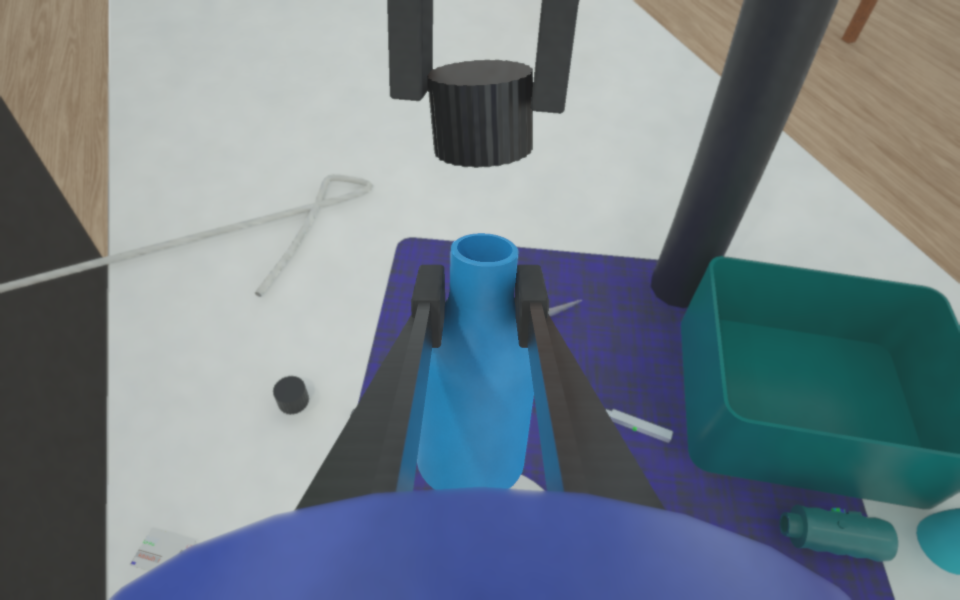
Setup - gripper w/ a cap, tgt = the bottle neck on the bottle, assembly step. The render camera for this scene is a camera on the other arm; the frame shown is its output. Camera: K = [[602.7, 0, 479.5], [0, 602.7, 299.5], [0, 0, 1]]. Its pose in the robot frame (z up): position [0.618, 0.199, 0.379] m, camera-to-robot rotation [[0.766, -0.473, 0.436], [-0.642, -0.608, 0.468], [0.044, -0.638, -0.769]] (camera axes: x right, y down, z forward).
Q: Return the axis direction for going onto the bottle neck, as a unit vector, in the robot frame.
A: [-0.19, -0.21, -0.96]

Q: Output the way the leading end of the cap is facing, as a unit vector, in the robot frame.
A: [-0.11, -0.28, -0.95]

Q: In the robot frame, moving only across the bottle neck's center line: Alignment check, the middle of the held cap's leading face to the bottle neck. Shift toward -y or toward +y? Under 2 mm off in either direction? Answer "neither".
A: neither

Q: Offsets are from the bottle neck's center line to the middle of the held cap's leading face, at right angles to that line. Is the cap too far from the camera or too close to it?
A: Too close to the camera, by 2 mm.

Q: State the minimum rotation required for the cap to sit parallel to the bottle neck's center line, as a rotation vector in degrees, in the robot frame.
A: [4, 4, -2]

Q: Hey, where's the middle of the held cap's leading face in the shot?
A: (483, 149)

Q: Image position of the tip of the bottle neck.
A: (484, 248)

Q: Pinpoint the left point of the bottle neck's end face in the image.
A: (451, 246)

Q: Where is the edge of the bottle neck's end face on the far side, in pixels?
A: (485, 232)

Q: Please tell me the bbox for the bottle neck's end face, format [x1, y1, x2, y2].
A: [451, 232, 518, 265]

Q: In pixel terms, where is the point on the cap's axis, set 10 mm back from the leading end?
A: (481, 106)

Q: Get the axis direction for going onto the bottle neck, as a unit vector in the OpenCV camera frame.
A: [-0.06, 0.83, 0.55]

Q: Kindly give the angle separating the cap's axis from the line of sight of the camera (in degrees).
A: 70.4

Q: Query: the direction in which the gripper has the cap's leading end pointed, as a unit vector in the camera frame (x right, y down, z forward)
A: [0.05, 0.83, 0.55]

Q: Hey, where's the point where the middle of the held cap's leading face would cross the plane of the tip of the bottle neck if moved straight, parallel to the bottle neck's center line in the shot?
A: (477, 252)

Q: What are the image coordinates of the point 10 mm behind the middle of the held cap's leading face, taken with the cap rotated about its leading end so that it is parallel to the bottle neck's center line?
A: (486, 106)
